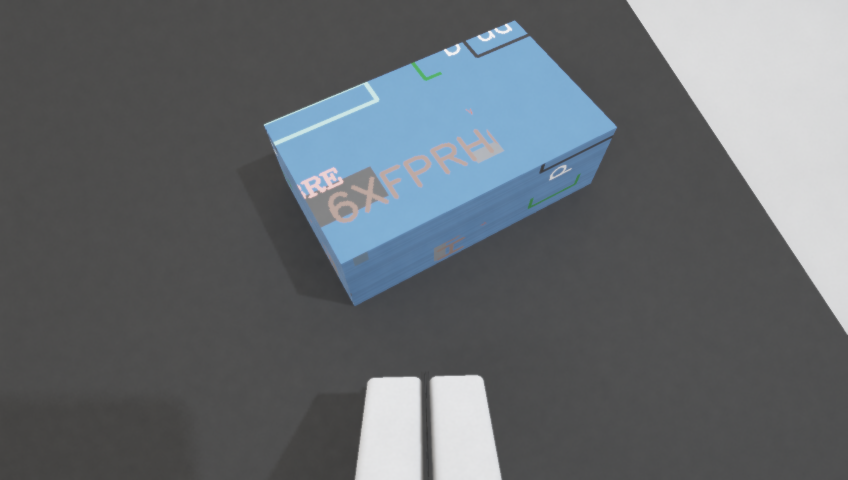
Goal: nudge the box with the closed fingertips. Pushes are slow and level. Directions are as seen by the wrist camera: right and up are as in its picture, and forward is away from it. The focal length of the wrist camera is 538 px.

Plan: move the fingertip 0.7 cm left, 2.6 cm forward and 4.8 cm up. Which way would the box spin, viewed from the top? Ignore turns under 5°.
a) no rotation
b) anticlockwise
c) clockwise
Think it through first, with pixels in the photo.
The push goes from (425, 397) to (400, 180).
In the photo, it goes mostly up.
The center of mass is at (438, 156). Projected to the push's height, it's at (439, 139).
The push's line passes left of the center of mass.
Pushing up, left of the center of mass, turns it clockwise.
Answer: c

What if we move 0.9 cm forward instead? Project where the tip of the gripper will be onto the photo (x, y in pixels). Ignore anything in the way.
(425, 386)

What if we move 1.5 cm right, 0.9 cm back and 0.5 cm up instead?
(503, 386)
